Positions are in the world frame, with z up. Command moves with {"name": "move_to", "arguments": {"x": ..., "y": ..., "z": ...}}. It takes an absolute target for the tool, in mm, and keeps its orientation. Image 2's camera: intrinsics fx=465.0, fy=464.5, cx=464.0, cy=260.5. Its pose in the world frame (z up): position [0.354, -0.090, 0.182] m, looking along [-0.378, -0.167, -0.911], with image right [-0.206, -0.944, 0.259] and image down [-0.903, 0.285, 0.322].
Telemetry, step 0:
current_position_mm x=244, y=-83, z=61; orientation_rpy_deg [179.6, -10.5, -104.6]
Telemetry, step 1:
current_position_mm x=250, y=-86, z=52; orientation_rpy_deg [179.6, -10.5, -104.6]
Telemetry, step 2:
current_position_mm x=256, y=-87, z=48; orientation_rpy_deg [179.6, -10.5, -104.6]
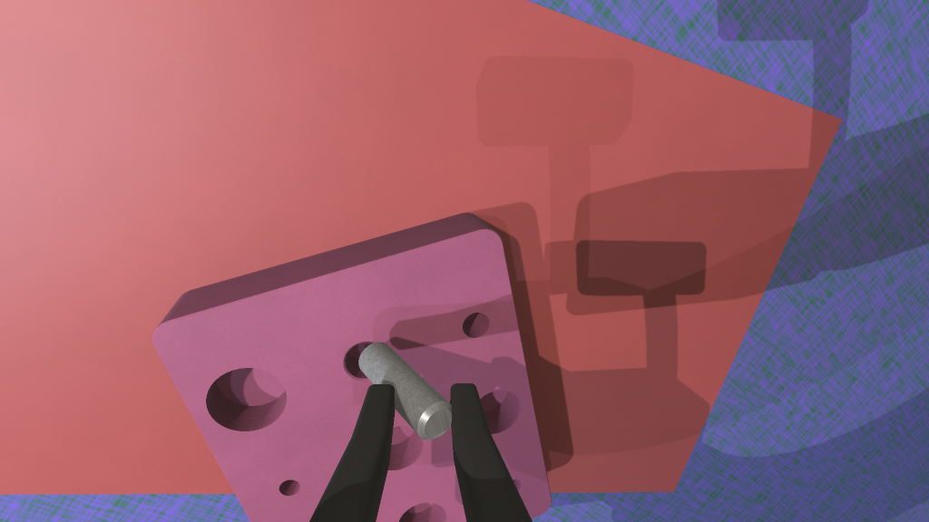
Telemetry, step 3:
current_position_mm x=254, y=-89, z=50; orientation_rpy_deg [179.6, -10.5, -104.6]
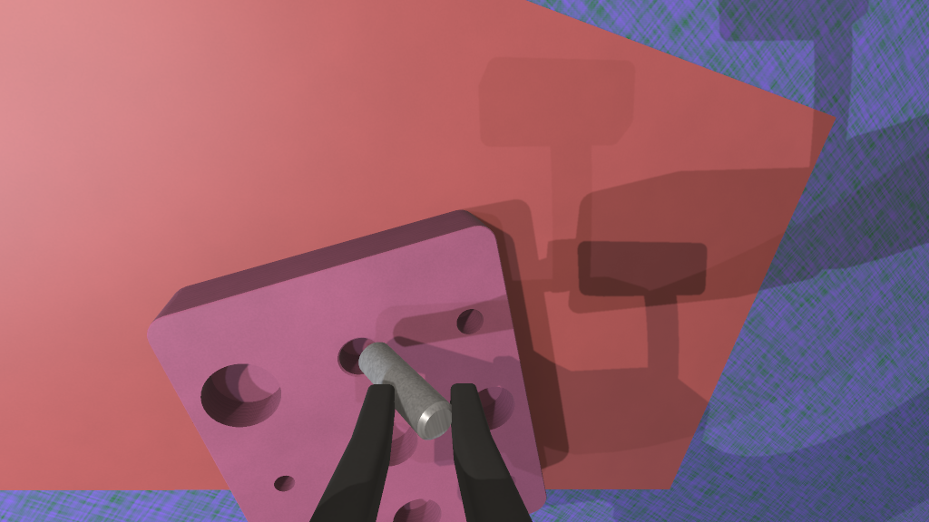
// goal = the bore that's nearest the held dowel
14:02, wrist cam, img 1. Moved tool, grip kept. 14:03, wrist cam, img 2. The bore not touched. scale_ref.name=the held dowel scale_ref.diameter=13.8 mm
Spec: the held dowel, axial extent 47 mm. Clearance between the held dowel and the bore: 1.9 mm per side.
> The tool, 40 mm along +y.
{"name": "move_to", "arguments": {"x": 254, "y": -49, "z": 50}}
